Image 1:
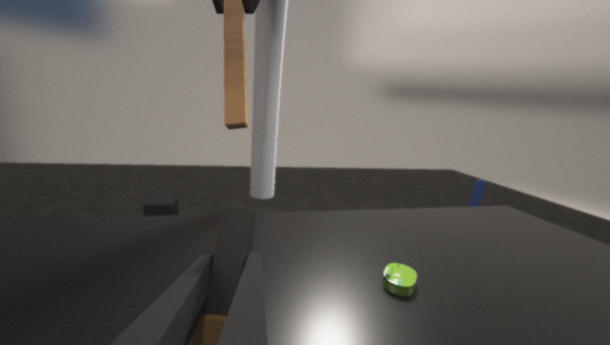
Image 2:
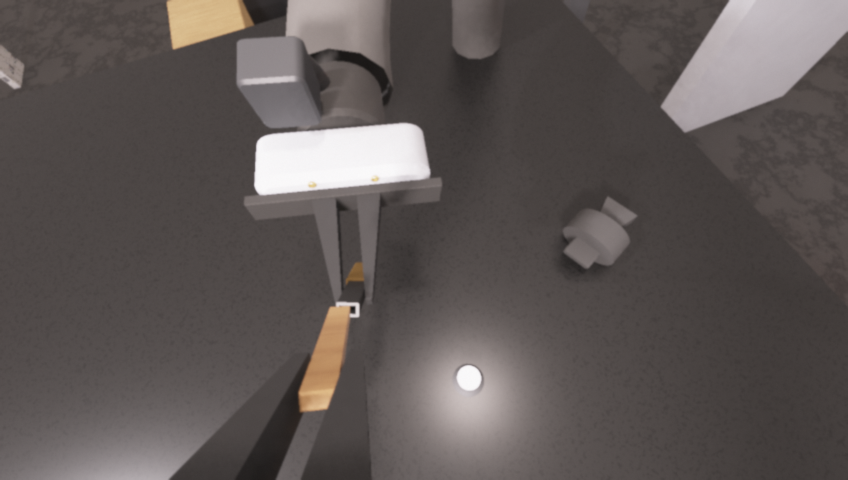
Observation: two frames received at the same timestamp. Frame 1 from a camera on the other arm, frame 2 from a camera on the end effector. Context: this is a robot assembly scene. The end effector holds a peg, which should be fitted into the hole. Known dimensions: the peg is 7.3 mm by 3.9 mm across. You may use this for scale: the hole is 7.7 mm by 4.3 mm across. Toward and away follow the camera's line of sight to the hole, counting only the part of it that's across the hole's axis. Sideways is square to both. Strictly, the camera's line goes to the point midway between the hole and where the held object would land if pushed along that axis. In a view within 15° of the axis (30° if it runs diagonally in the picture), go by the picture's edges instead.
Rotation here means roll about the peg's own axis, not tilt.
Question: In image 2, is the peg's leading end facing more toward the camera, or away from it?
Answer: Away
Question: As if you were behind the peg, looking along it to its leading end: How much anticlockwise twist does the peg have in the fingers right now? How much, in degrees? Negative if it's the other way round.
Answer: 1
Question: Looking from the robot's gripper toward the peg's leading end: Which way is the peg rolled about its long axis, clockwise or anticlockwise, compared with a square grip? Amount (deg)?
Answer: 1° anticlockwise
